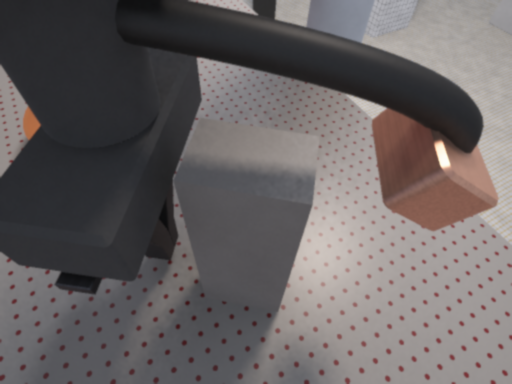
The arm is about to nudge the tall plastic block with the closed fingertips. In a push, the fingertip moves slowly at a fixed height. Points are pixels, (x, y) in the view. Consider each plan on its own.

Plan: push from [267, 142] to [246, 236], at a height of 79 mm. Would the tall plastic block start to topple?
Yes.

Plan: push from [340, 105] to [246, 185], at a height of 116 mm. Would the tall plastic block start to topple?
Yes
